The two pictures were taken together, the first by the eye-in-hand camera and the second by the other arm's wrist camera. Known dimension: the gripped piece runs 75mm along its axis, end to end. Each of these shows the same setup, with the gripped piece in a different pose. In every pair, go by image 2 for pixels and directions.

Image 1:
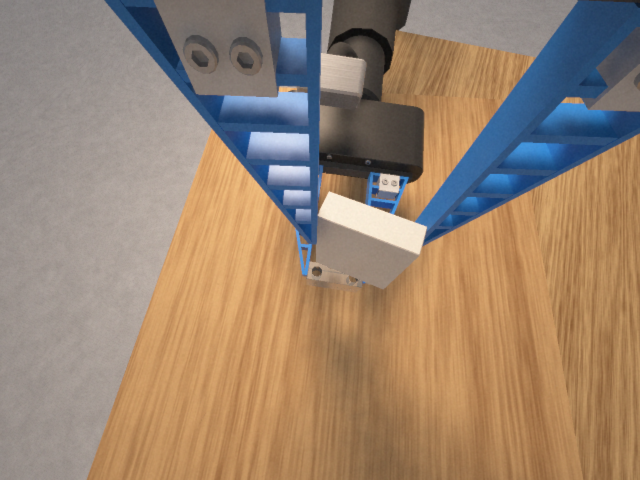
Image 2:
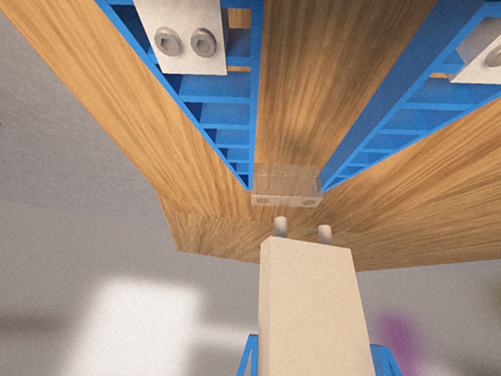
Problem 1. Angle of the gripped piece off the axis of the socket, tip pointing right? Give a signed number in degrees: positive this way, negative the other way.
+1
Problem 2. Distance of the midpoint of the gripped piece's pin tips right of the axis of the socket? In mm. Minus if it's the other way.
+8.8
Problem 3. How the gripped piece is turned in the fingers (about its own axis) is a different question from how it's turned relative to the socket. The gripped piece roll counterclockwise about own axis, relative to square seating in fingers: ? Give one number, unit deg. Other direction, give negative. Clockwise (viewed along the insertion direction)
-21
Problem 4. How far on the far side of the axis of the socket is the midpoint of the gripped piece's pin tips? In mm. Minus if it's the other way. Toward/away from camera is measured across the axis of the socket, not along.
+2.2
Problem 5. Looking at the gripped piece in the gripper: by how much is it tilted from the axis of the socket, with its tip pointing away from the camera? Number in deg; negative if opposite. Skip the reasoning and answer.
+4
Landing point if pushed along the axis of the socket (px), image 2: [300, 202]

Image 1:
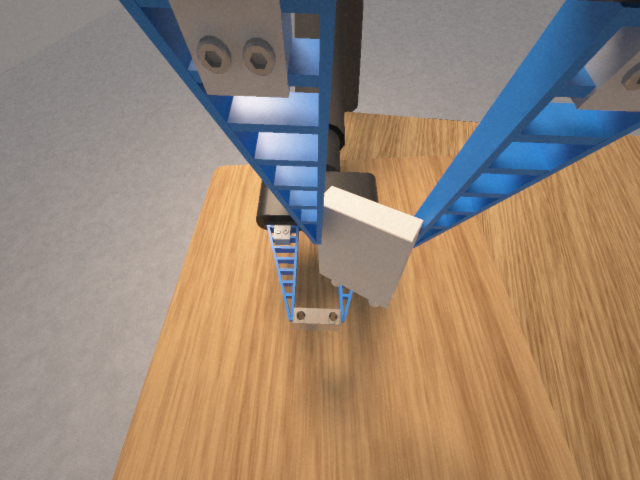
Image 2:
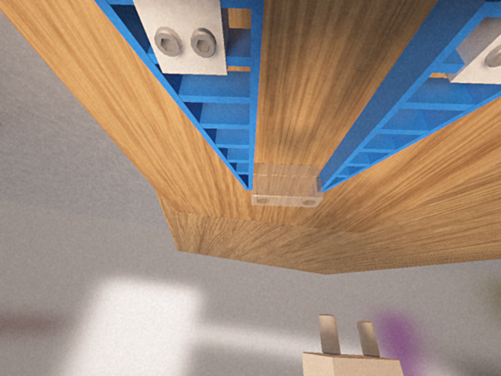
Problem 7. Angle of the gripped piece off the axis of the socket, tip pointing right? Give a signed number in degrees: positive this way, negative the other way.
+1
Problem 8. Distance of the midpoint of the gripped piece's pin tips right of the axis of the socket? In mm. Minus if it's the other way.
+23.4
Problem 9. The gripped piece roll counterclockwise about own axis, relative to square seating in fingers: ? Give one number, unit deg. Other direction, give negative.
-32
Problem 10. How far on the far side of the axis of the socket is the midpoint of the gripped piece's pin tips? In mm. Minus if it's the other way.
+8.3
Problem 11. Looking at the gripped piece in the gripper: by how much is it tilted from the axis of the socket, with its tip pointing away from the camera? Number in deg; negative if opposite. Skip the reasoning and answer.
+8
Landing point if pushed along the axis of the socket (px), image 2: [325, 203]

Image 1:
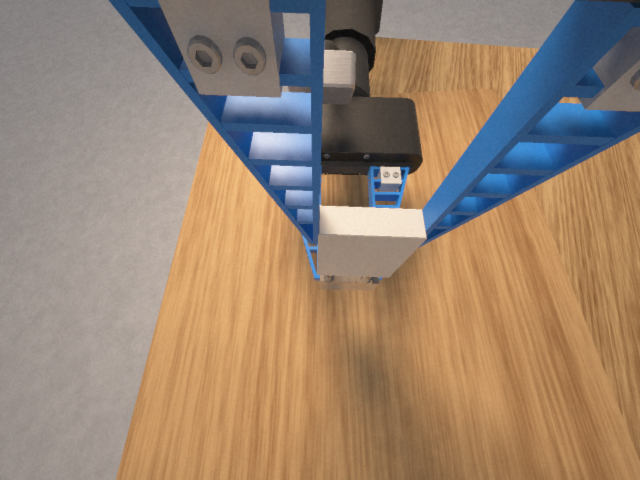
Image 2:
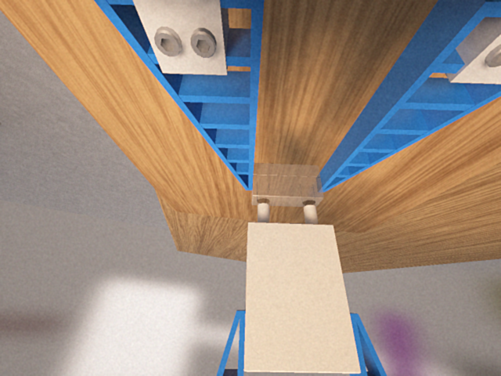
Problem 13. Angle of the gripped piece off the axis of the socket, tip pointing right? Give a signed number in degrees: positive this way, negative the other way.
0
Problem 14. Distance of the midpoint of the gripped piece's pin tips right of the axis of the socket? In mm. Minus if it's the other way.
0.0
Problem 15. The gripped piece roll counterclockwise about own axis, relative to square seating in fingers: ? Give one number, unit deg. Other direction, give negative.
0
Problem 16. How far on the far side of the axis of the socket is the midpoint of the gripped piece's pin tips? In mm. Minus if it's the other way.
0.0
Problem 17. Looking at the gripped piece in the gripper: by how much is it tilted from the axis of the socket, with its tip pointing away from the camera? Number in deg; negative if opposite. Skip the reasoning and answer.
0
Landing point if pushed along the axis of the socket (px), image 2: [286, 201]

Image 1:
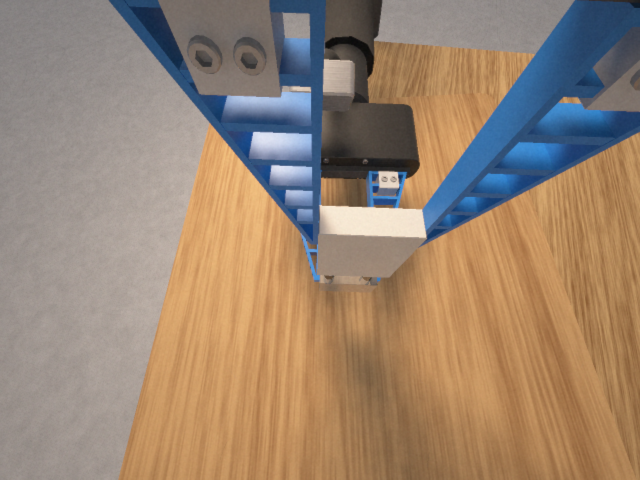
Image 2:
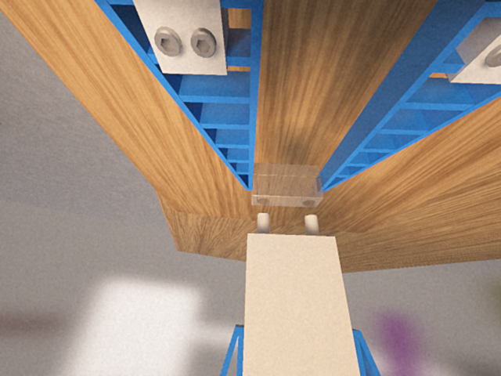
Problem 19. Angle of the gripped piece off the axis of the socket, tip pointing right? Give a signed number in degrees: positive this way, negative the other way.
0
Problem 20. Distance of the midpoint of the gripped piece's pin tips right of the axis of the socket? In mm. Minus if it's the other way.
0.0
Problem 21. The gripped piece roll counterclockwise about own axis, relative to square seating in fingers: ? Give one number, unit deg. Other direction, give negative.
0
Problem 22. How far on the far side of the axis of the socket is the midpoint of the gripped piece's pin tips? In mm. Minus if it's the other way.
+0.1
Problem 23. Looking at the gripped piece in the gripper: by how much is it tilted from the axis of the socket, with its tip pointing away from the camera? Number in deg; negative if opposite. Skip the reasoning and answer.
0
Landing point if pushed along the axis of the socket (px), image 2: [286, 202]
